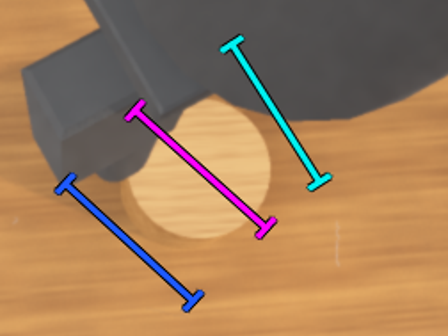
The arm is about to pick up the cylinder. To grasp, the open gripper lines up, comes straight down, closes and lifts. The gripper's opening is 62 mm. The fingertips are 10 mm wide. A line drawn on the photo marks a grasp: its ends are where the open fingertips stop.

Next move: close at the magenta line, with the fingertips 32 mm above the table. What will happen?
It's held firmly, and lifts cleanly.
